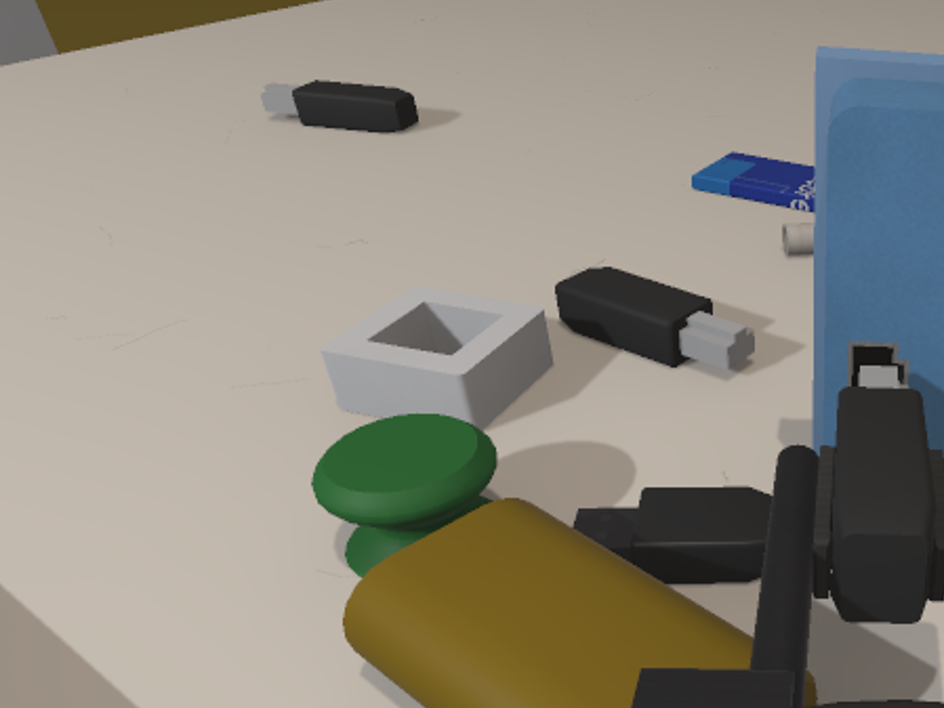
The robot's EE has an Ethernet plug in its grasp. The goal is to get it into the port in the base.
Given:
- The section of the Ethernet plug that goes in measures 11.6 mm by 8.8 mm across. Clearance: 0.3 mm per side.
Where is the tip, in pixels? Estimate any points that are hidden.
[876, 395]
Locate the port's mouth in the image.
[871, 376]
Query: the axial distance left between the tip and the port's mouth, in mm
3.5
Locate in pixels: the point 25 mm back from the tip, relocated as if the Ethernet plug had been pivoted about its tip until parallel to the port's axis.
[877, 477]
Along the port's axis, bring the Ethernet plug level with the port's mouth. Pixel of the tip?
[876, 385]
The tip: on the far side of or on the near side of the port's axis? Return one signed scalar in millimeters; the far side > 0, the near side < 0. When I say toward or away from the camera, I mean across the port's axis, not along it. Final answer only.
1.9
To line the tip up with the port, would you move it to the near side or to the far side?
near side
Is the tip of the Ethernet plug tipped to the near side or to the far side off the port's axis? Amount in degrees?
5° to the far side
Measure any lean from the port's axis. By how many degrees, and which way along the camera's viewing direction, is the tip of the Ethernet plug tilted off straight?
5° away from the camera
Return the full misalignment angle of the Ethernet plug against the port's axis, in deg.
5
